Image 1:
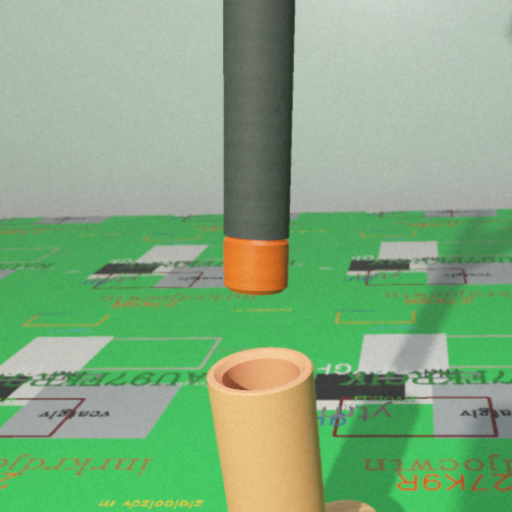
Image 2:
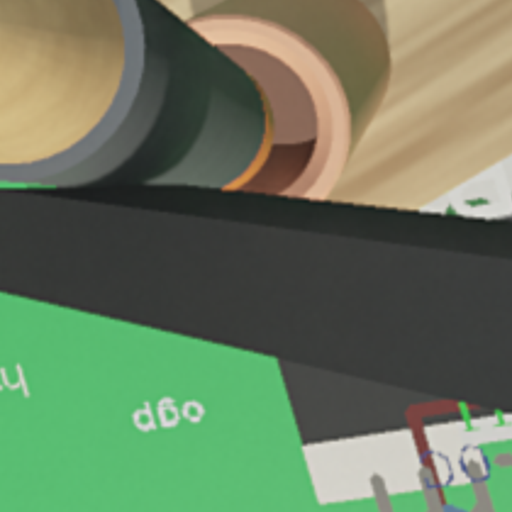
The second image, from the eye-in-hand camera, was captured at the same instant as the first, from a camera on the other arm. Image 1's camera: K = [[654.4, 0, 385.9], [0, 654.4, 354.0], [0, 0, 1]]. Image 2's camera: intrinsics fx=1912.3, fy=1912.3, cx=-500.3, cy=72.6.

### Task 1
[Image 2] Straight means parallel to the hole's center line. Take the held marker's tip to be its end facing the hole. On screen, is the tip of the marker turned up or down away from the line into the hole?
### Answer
down
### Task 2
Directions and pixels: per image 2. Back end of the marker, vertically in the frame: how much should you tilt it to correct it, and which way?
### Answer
10°, down
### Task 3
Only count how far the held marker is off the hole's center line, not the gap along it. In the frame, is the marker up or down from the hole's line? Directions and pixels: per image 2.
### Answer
It's up from the line in the frame.
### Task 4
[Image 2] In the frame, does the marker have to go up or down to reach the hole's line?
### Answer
It has to go down in the frame.
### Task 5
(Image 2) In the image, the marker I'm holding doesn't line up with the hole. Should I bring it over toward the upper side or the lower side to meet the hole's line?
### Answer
lower
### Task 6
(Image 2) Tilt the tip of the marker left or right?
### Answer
Right
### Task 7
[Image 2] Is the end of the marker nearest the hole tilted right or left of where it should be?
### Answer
left
